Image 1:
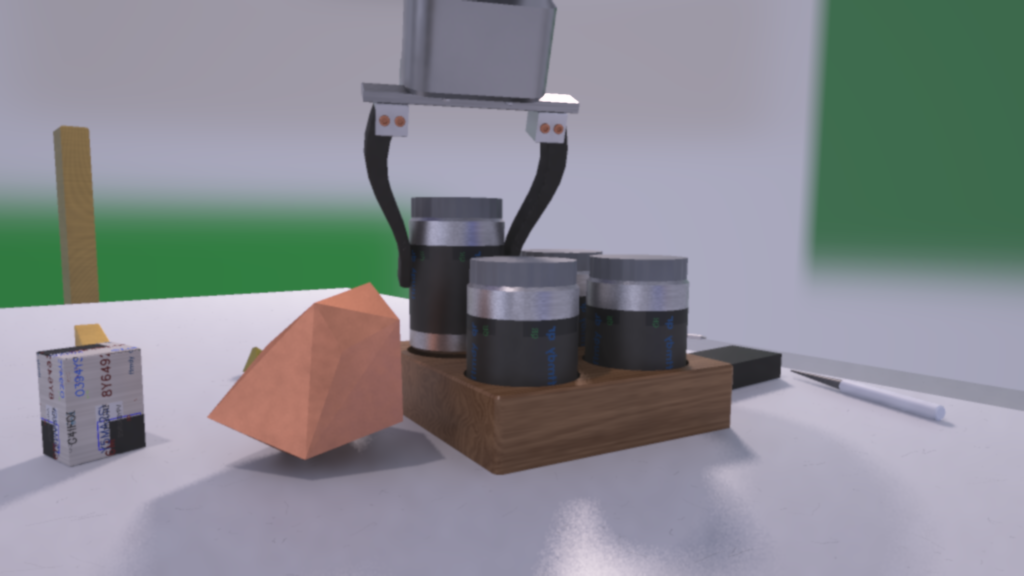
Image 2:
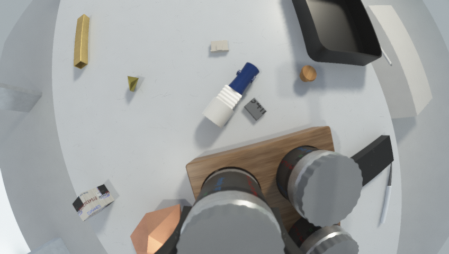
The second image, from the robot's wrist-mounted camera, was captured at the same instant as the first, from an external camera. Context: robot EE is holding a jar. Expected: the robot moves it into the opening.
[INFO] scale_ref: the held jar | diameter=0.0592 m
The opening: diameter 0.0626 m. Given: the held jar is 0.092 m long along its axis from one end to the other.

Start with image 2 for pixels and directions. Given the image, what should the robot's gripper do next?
It's lined up and straight, so push it straight in.
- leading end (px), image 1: [456, 345]
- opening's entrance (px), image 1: [456, 348]
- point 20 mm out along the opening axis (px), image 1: [456, 317]
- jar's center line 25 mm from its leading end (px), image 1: [456, 306]
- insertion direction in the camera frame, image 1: [-0.01, 0.99, 0.12]
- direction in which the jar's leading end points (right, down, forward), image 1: [-0.01, 0.99, 0.12]
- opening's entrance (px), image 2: [230, 196]
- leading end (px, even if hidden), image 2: [230, 196]
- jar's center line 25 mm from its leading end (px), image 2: [230, 207]
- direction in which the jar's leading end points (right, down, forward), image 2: [0.04, 0.03, 1.00]
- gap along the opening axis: 2 mm
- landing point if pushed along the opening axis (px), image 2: [230, 196]
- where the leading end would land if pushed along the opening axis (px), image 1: [456, 348]
